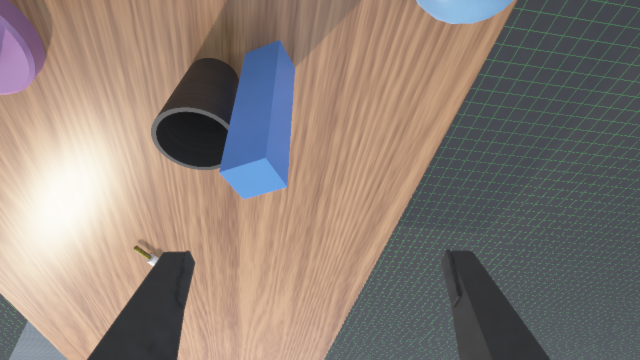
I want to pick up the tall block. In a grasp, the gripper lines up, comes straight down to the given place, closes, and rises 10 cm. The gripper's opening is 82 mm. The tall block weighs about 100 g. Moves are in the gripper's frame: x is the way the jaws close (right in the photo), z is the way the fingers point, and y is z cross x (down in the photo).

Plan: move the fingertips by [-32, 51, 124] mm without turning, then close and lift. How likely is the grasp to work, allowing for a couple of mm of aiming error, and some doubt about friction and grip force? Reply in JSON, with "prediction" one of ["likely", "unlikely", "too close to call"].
{"prediction": "likely"}

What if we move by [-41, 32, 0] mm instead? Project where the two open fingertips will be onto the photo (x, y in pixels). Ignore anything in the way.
[107, 298] and [319, 298]

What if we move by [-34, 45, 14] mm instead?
[146, 280] and [334, 279]

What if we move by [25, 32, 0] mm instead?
[276, 298] and [486, 297]

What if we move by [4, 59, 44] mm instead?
[246, 240] and [406, 239]
